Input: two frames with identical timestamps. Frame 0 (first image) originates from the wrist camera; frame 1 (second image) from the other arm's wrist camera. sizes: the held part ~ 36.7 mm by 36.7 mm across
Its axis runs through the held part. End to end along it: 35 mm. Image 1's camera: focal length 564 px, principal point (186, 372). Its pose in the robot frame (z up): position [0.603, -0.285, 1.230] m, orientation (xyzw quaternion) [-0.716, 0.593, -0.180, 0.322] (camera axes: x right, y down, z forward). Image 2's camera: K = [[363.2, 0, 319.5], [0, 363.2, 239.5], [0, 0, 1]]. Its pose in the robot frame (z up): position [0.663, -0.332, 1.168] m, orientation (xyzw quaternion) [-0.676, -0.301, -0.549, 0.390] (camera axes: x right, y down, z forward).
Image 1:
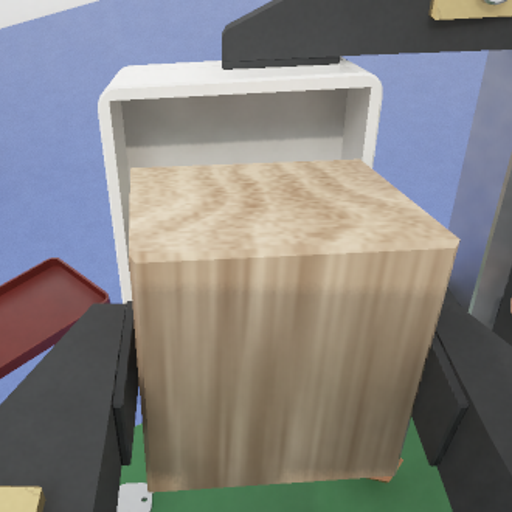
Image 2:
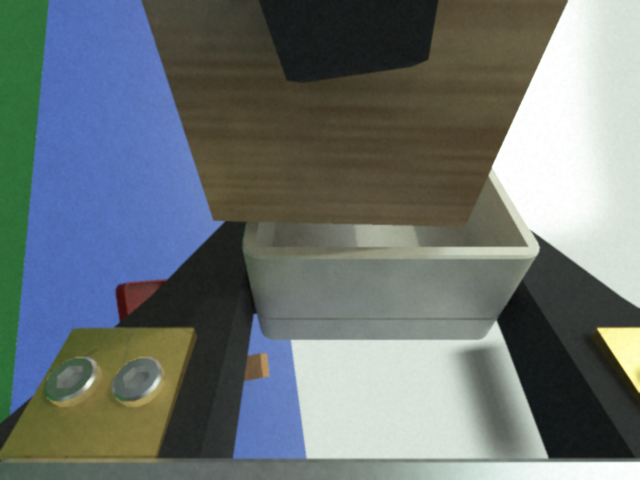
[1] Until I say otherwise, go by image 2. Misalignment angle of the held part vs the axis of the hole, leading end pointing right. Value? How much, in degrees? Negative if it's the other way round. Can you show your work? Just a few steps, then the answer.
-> Leading end at (338, 151)
10 mm back along its center line: (340, 98)
If it were straight, that would be at (340, 96)
The difference has a component of 0.7 px right
At about 6.27 px/mm, that's 0.7 / 6.27 = 0.1 mm
Its tail end leans asin(0.1 / 10) = 1° that way, so its leading end points left
So: -1

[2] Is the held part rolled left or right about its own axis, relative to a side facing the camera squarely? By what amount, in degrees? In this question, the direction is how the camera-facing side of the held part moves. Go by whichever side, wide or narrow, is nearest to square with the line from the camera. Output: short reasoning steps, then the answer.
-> Across its leading end, its midline runs from (240, 149) to (437, 153)
Square to the camera, that would run from (240, 147) to (437, 155)
So it's rolled about 2° right
So: right, 2°

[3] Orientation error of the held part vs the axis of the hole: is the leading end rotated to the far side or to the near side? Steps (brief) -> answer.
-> If it were straight, the held part would be seen about 59° from end-on
It's seen about 54° from end-on
Its tail end leans 59 - 54 = 5° to the near side, so its leading end points to the far side
So: far side

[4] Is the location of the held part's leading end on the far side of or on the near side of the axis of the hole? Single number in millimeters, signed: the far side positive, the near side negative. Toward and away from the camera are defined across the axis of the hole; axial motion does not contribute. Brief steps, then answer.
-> Image 2: leading end at (338, 151), hole at (376, 168)
Image 1: leading end at (241, 268), hole at (238, 220)
Let g be the gap along the axis, d the offset away from image 2's camera, and s the offset to the right in image 2
s ≈ -7.2 mm
In image 2 it looks 2.4 mm out along the axis: 0.83 g + 0.55 d + 0.03 s = 2.4
In image 1 it looks -1.0 mm across the axis (right is positive): -0.96 d + 0.29 s = -1.0
Solving: g = 3.9 mm, d = -1.1 mm
So: -1.1

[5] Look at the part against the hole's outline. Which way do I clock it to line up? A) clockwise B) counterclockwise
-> B

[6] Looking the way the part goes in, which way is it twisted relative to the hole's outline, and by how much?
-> Clockwise, 2°
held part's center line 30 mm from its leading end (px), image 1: (275, 362)
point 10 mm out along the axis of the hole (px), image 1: (242, 243)
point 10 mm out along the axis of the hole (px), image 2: (382, 118)
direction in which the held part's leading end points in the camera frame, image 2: [0.00, 0.64, 0.77]
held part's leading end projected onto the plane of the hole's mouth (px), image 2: (337, 169)
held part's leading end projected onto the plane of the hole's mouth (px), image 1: (239, 259)

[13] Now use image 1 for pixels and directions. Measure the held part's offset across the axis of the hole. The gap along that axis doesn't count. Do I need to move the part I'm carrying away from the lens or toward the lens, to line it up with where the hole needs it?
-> I need to move it toward the lens.

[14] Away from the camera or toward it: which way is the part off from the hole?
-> away
